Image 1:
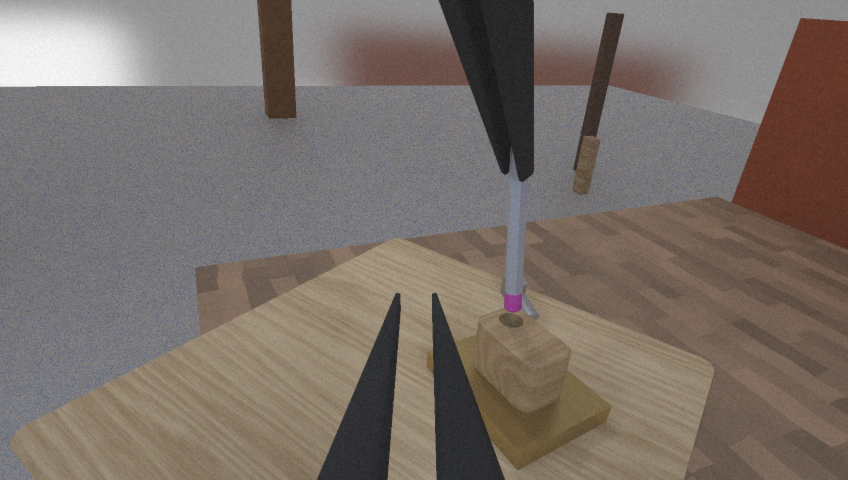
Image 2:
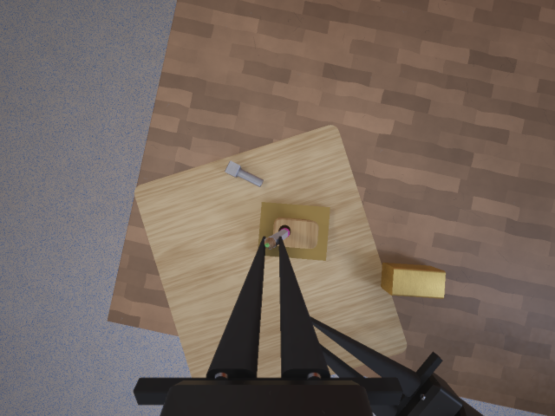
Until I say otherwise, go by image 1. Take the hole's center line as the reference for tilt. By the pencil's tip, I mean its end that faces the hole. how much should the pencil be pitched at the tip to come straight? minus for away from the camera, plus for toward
-6°

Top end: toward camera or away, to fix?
toward

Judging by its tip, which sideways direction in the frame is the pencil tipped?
Right

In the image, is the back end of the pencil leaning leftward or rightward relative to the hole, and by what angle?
Leftward, 7°

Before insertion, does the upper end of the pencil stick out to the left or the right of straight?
left
